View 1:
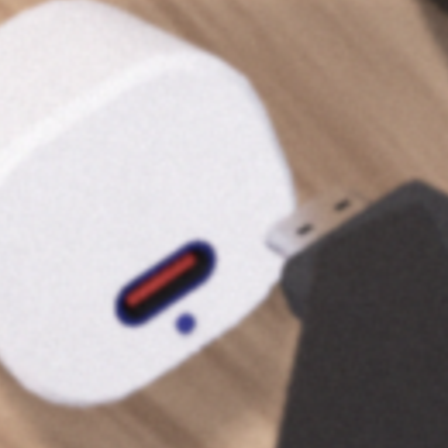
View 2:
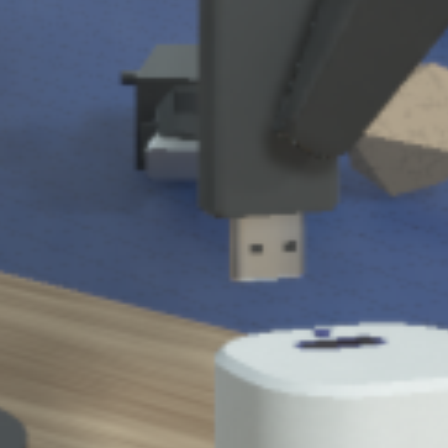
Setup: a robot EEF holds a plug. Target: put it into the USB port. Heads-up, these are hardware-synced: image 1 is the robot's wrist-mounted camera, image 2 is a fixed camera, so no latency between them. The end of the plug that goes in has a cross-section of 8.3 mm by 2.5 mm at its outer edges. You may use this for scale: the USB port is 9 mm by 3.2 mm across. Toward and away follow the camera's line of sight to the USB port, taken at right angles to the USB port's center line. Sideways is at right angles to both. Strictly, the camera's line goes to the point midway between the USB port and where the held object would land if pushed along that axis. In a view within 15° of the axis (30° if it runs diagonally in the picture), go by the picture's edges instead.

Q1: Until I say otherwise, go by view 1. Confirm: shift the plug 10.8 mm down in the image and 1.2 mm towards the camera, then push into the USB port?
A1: Yes. It's already straight, so go ahead.
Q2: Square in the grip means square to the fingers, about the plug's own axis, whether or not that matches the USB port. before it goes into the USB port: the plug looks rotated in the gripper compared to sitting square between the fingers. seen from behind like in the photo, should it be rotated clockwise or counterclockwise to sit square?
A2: counterclockwise
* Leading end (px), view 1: (305, 216)
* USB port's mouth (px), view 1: (165, 283)
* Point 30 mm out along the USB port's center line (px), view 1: (373, 440)
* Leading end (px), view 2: (268, 277)
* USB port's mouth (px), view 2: (340, 343)
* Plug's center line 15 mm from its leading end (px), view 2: (268, 134)
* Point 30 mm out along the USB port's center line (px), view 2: (342, 61)
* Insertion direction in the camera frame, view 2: [0.01, 0.99, 0.11]
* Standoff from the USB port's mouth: 8.7 mm
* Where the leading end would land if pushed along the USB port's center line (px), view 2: (267, 359)
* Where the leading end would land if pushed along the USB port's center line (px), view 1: (248, 182)
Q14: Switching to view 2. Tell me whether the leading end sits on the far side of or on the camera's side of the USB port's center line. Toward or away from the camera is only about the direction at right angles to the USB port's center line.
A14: Camera's side
